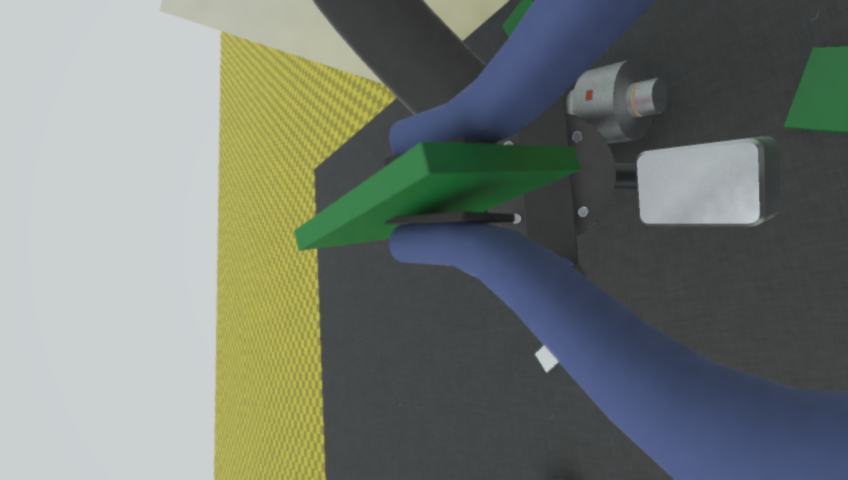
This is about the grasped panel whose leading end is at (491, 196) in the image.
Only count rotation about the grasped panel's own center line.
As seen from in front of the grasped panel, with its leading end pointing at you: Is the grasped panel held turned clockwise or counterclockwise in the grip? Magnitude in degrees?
14 degrees clockwise
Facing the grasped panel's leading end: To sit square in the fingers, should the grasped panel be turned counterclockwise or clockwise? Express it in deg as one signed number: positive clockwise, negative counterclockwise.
-14
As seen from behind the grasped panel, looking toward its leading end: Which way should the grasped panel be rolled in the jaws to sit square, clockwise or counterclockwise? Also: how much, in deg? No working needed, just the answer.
14 degrees clockwise
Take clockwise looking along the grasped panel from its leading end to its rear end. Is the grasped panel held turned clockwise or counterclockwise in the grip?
clockwise
